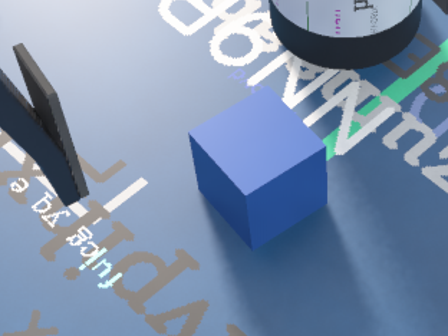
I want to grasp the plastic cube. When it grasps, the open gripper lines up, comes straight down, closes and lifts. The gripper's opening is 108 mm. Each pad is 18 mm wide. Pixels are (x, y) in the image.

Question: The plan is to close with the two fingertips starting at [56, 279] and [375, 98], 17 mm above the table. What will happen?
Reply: It's held firmly, and lifts cleanly.
